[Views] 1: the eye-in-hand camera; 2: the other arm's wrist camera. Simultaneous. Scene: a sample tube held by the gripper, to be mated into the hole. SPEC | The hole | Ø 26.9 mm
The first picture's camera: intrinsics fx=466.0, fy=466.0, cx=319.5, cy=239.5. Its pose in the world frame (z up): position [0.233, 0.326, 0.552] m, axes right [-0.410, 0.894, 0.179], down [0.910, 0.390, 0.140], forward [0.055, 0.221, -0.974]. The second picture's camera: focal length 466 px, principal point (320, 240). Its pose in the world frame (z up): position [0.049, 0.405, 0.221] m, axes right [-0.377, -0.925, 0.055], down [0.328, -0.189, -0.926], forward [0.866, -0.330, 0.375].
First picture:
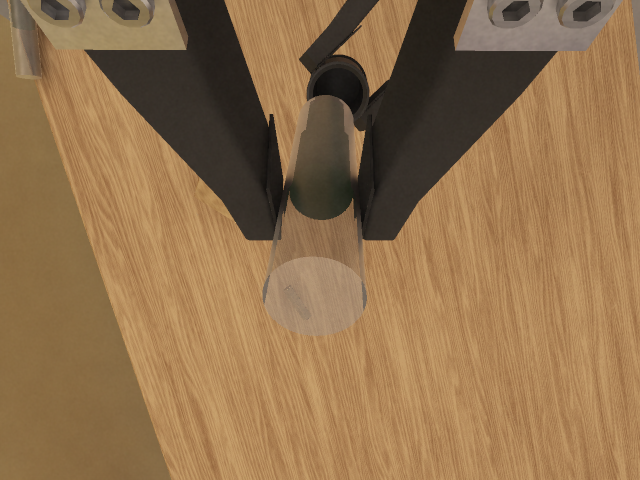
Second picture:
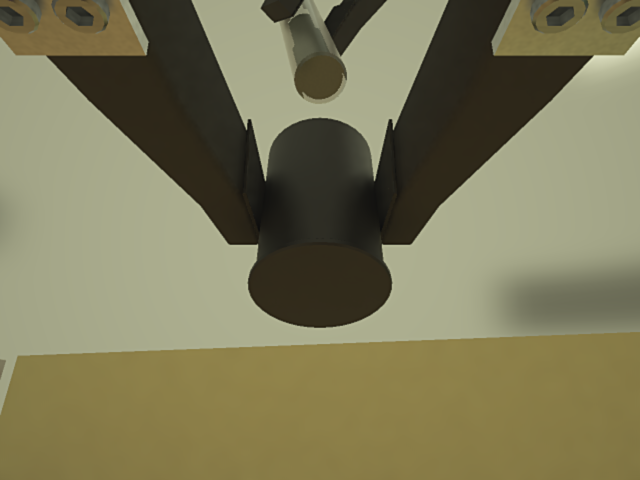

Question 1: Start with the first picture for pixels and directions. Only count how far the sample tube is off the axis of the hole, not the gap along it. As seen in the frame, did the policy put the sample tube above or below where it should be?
Below
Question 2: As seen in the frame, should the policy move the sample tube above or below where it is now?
Above
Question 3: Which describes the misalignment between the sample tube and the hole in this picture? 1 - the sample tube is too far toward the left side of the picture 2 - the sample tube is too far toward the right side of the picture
1
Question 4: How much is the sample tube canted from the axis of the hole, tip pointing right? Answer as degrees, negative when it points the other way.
0
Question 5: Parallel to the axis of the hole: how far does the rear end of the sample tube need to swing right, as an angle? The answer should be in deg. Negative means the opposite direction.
0
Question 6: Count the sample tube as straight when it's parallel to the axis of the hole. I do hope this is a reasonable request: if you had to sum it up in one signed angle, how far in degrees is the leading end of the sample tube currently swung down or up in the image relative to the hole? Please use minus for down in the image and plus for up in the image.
+11°
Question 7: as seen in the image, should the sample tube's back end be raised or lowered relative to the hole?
it should be raised.
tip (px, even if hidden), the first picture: (325, 122)
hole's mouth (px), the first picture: (337, 95)
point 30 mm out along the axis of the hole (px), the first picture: (337, 102)
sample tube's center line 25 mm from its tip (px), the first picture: (324, 146)
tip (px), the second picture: (321, 79)
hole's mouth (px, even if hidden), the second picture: (319, 161)
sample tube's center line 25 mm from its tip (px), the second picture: (313, 58)
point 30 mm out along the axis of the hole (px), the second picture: (319, 109)
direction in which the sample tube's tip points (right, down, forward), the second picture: [0.14, 0.65, -0.74]
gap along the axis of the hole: 62 mm
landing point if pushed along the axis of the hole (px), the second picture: (321, 174)
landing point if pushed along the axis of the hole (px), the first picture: (328, 102)
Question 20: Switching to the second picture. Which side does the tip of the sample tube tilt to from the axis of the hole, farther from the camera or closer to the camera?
closer
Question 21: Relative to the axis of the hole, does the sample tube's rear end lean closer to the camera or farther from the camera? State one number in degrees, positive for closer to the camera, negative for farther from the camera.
-7
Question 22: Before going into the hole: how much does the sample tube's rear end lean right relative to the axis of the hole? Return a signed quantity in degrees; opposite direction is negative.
-8
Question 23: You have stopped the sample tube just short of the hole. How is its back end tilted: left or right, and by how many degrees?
Left, 8°
